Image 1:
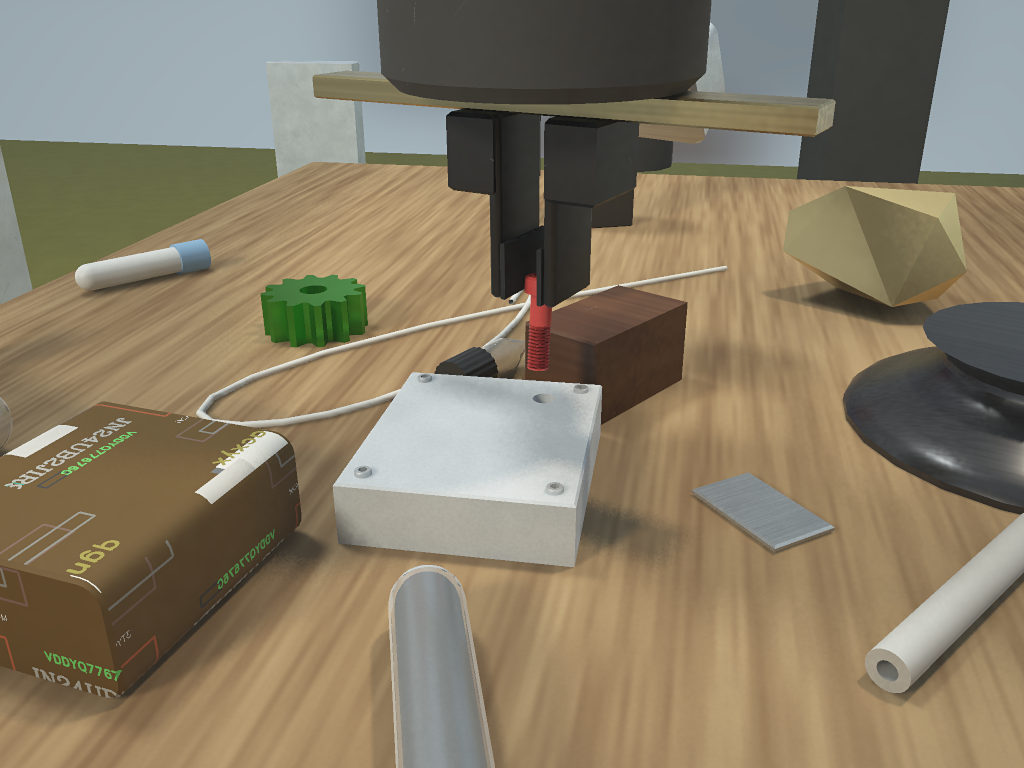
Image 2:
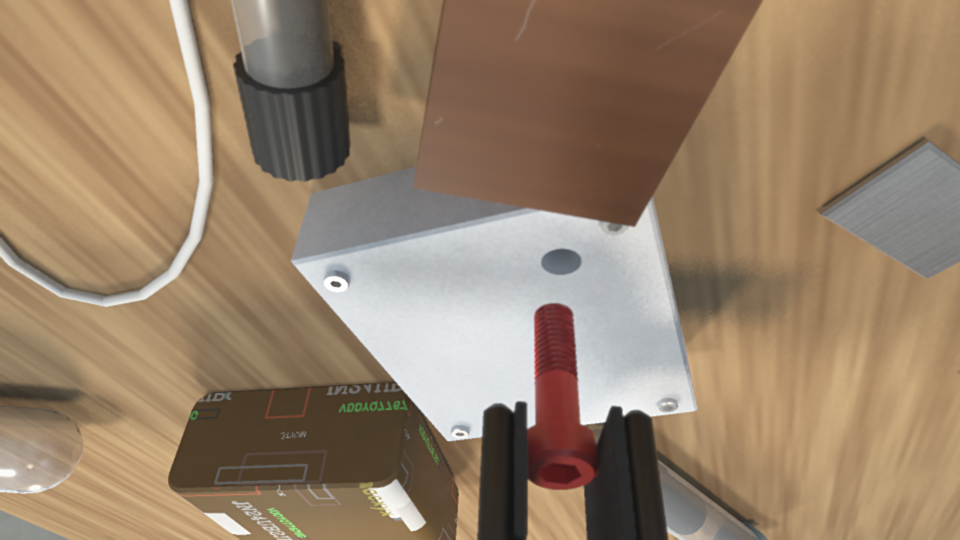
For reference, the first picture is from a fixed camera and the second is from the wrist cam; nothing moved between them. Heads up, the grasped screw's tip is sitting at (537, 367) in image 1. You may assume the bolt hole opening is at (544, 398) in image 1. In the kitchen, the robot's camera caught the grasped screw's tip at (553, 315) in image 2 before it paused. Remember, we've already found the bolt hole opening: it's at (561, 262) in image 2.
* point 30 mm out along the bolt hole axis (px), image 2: (570, 443)
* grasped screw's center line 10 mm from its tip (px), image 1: (539, 332)
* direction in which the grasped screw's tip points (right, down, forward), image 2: [0.05, -0.70, 0.72]
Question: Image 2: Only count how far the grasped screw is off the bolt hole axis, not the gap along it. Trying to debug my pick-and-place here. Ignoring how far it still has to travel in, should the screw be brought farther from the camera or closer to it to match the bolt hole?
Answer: Closer
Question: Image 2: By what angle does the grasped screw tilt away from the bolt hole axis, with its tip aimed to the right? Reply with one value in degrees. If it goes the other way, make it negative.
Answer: 0
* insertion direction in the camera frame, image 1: [0.00, 0.91, 0.41]
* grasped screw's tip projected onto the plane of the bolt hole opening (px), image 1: (537, 399)
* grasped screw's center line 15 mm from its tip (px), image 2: (556, 400)
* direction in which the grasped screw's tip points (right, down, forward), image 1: [-0.04, 0.95, 0.32]
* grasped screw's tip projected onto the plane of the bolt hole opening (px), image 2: (551, 267)
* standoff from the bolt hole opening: 9.3 mm
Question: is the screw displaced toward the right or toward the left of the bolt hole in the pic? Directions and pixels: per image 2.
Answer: toward the left
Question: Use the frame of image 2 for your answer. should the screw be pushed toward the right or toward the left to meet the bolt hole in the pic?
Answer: toward the right
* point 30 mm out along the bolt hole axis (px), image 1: (545, 294)
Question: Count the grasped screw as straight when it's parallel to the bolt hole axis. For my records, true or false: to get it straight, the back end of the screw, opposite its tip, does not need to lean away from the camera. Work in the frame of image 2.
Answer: False
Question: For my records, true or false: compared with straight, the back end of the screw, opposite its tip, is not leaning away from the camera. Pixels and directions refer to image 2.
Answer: True
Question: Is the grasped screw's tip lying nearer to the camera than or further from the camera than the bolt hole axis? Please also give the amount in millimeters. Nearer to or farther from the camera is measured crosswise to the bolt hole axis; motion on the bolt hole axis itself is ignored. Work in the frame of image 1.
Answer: 0.5 mm nearer
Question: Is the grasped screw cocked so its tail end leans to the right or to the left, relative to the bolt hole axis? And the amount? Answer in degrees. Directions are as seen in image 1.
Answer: 2° right
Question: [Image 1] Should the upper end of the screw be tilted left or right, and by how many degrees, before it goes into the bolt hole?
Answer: Left, 2 degrees
